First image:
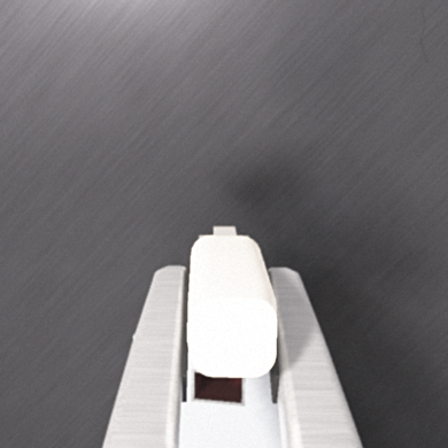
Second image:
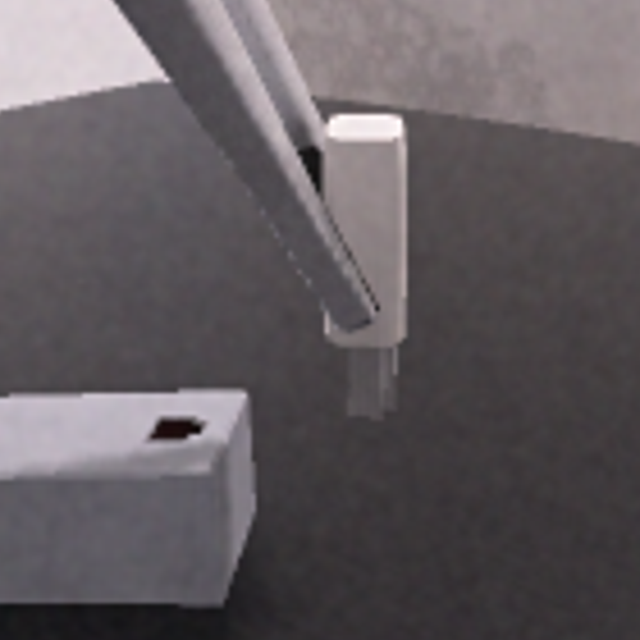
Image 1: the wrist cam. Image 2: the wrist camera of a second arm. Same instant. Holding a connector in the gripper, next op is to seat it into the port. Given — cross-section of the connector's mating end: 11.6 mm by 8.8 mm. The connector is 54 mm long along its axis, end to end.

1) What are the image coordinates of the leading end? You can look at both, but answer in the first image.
(223, 249)

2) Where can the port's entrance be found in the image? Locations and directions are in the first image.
(218, 387)

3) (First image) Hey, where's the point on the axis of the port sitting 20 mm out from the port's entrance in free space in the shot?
(205, 431)

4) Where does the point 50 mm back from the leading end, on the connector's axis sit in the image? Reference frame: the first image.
(232, 327)

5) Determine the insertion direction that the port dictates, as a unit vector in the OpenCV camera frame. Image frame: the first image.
[0.15, -0.10, 0.98]

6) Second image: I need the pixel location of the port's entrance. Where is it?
(172, 428)

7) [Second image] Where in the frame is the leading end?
(366, 402)

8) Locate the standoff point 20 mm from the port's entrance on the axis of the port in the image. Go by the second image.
(163, 329)

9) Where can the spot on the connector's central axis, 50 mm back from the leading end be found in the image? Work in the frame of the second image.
(364, 150)

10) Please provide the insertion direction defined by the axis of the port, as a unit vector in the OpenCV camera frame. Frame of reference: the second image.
[0.06, 0.85, 0.52]

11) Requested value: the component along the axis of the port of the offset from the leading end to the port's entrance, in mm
6 mm

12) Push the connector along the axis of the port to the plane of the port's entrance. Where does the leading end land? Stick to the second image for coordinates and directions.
(367, 430)

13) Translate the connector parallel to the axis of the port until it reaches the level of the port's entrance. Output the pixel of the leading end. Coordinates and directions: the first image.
(226, 242)

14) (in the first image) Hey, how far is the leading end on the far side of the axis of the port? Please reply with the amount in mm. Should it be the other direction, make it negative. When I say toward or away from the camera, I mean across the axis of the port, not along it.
-36

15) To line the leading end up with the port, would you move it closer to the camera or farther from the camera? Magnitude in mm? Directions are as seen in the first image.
farther, 36 mm

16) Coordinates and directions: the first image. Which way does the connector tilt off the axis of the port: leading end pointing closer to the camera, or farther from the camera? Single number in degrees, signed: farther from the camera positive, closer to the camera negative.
5

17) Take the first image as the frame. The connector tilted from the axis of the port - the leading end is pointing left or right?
left

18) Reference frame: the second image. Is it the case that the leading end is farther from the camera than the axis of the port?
no

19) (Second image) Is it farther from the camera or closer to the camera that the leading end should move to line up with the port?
farther

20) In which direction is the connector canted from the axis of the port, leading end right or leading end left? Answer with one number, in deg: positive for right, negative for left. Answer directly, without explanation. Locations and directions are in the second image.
-1
